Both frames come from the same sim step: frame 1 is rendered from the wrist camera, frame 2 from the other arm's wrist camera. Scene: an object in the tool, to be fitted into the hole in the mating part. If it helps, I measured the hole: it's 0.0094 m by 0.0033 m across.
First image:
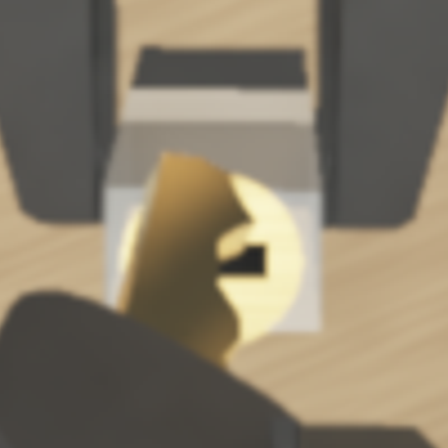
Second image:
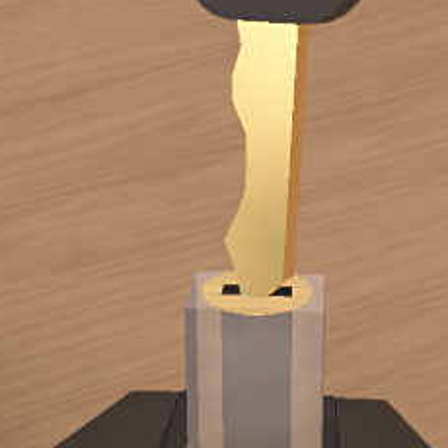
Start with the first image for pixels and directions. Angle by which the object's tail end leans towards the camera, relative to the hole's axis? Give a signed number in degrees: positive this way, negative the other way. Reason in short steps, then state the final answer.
If it were straight, the object would be seen about 16° from end-on
It's seen about 22° from end-on
Its tail end leans 22 - 16 = 6° further from the camera, so its leading end points nearer to the camera
Answer: -6

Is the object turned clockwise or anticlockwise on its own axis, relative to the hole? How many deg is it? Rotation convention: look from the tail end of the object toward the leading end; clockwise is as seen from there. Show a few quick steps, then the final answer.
Across its leading end, its midline runs from [192, 171] to [221, 187]
Matched to the hole, that would run from [190, 178] to [223, 179]
So it's rolled about 29° clockwise
Answer: 29 degrees clockwise

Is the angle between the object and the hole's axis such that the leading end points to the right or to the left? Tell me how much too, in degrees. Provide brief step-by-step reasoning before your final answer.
Leading end at [206, 179]
30 mm back along its center line: [176, 344]
If it were straight, that would be at [196, 304]
The difference has a component of 17.6 px to the left
At about 14.88 px/mm, that's 17.6 / 14.88 = 1.2 mm
Its tail end leans asin(1.2 / 30) = 2° that way, so its leading end points to the right
Answer: 2 degrees right

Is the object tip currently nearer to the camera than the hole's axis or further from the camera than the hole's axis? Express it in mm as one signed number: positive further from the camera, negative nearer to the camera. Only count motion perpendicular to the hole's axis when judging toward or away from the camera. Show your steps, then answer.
The first image: leading end at [206, 179], hole at [212, 260]
The second image: leading end at [256, 294], hole at [257, 290]
Let g be the gap along the axis, d the offset away from the first image's camera, and s the offset to the right in the first image
s ≈ -0.9 mm
In the first image it looks -6.4 mm out along the axis: 0.31 g + 0.95 d + 0.01 s = -6.4
In the second image it looks -0.4 mm out along the axis: 0.91 g + 0.41 d + 0.05 s = -0.4
Solving: g = 3.1 mm, d = -7.7 mm
Answer: -7.7
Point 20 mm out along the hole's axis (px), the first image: [206, 346]
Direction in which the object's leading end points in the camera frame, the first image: [0.13, -0.19, 0.97]
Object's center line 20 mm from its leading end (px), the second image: [264, 136]
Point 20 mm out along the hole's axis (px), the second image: [256, 146]
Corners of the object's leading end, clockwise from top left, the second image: [241, 294], [253, 288], [271, 293], [259, 299]
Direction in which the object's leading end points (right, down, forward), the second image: [-0.05, 0.98, 0.17]
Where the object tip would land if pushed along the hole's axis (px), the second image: [256, 316]
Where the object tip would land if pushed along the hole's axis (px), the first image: [207, 168]
